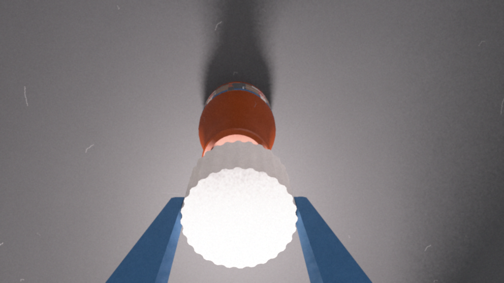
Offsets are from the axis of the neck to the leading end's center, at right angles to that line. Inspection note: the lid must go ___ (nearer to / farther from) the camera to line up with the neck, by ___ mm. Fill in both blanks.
Farther from, 1 mm
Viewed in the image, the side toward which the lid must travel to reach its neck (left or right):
Left
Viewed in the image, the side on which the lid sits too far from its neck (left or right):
Right
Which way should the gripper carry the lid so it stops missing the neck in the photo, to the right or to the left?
It should carry it to the left.
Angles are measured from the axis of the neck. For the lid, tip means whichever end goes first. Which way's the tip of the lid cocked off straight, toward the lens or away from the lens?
Toward
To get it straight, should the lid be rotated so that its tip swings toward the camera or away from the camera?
Away from the camera
